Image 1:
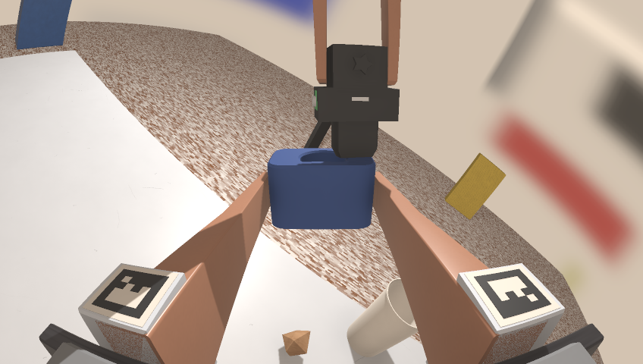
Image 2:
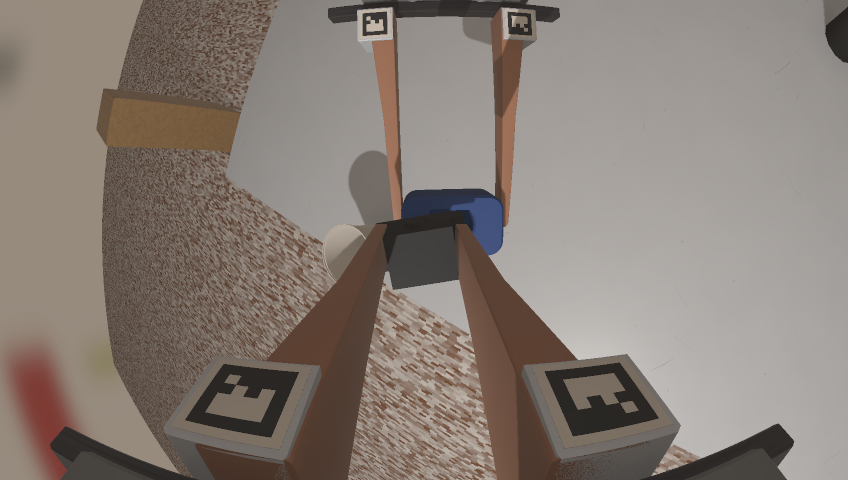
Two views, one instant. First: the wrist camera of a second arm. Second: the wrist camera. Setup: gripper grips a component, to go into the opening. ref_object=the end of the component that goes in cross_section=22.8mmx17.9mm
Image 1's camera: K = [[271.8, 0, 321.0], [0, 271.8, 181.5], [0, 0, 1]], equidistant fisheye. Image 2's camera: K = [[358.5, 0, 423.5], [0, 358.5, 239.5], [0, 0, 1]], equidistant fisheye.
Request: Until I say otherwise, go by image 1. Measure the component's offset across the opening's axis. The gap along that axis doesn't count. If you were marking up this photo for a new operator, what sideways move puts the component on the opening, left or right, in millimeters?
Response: Left, 15.4 mm

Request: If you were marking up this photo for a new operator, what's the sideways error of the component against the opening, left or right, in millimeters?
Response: Right, 15.4 mm

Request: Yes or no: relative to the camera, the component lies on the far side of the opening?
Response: Yes

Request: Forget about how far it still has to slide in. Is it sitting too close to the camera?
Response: No
